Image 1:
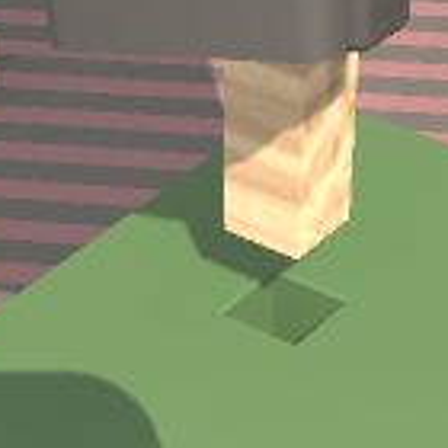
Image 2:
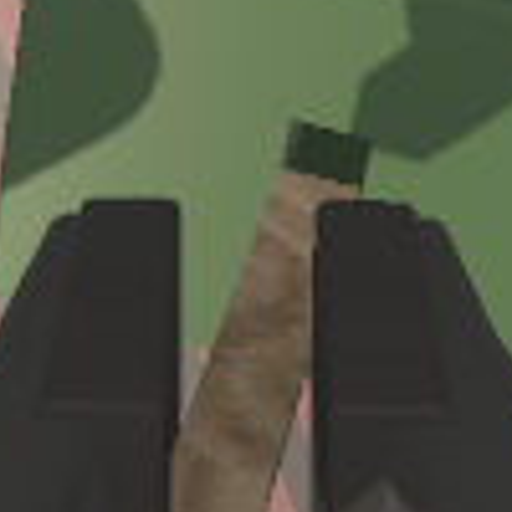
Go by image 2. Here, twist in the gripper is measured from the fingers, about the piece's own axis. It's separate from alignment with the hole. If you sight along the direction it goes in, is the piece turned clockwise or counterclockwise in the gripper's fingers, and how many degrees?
Clockwise, 9 degrees
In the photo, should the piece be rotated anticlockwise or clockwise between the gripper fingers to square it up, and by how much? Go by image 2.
It should be rotated 9° anticlockwise between the fingers.
